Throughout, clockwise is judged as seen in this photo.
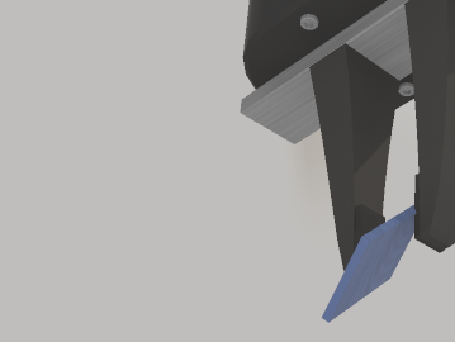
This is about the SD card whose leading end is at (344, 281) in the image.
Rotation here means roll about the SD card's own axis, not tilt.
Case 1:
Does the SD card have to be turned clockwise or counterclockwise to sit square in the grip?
clockwise

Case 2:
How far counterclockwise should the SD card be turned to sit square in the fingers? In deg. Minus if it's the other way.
-31
